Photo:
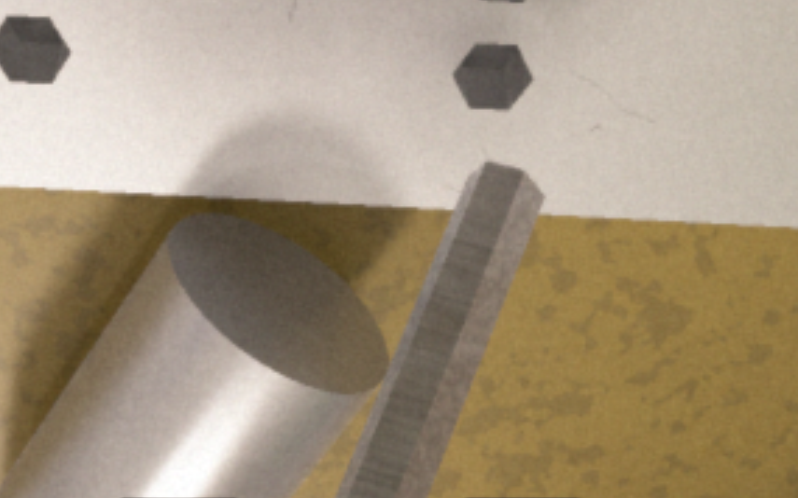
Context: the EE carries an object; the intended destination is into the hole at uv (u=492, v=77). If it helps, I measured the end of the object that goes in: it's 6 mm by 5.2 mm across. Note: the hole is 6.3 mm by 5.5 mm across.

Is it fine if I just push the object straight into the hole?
Not yet. Swing the object's back end 27° right and 24° towards the camera, pivoting on its leading end. Turn it 5° clockwise, as seen from its back end. Shift the object 3.1 mm towards the camera. Then push it straight in.

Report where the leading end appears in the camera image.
[508, 182]

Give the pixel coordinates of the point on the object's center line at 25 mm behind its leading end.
[389, 476]

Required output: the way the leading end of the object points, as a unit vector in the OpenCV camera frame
[0.34, -0.86, 0.39]

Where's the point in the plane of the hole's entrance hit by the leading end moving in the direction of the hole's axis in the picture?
[496, 113]

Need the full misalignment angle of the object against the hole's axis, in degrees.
36°
